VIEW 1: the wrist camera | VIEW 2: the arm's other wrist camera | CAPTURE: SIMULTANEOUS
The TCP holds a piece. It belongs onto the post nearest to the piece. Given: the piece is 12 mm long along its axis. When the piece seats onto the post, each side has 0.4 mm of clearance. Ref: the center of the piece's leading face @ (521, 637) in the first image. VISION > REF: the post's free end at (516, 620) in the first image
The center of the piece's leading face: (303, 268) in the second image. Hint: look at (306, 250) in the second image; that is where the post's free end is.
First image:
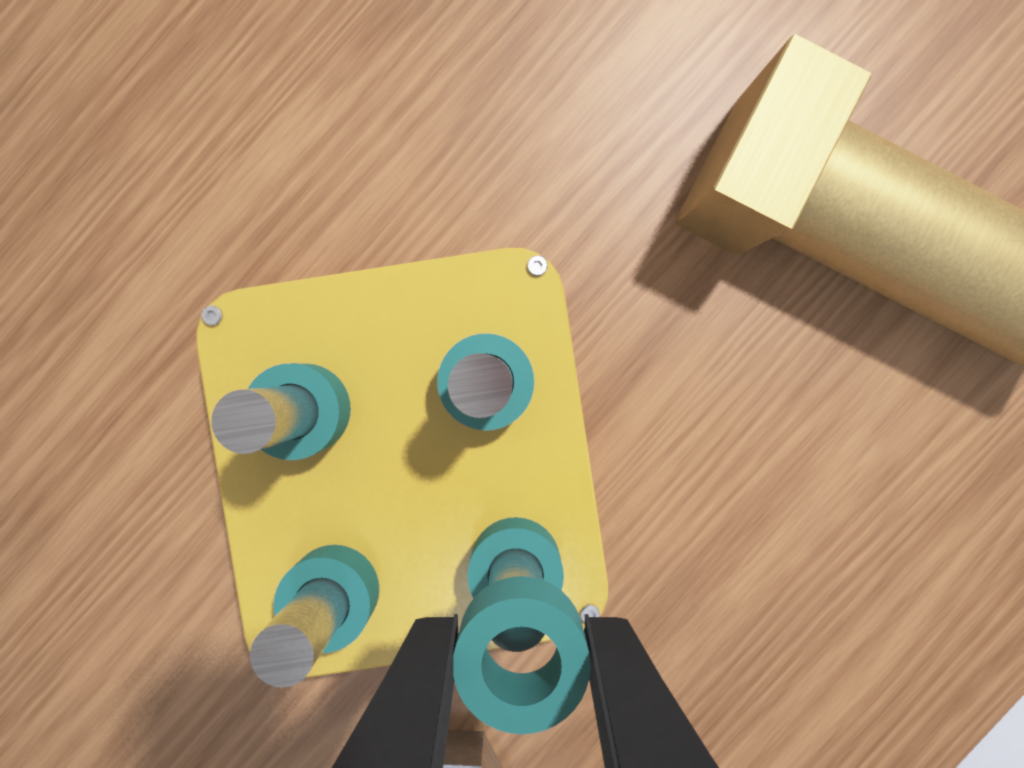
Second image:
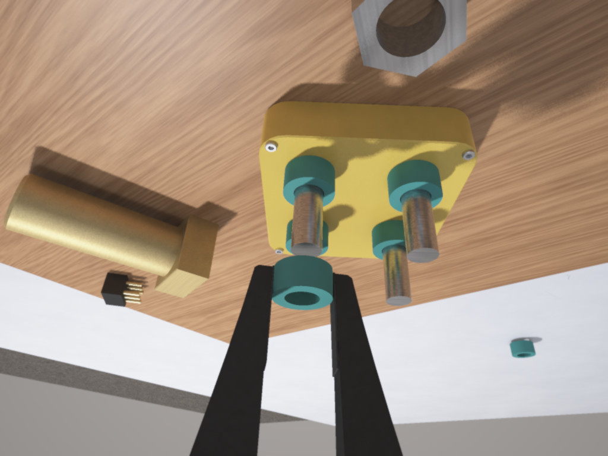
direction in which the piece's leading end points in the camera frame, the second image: [0.03, -0.84, 0.54]
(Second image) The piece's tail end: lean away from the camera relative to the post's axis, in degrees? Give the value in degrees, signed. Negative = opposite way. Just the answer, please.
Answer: 0
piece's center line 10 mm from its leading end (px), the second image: (302, 294)
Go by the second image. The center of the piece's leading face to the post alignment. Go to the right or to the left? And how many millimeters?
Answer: 1 mm right
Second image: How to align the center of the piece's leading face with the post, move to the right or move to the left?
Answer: right
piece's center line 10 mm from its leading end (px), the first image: (521, 661)
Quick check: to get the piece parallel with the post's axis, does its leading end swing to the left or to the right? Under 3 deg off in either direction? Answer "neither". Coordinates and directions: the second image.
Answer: neither
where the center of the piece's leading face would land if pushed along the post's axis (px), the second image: (304, 250)
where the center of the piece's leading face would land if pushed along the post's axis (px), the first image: (521, 620)
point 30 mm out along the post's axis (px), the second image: (302, 327)
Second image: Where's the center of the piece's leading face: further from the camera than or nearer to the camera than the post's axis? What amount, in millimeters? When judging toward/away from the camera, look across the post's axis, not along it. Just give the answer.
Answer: 0 mm
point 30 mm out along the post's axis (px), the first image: (517, 698)
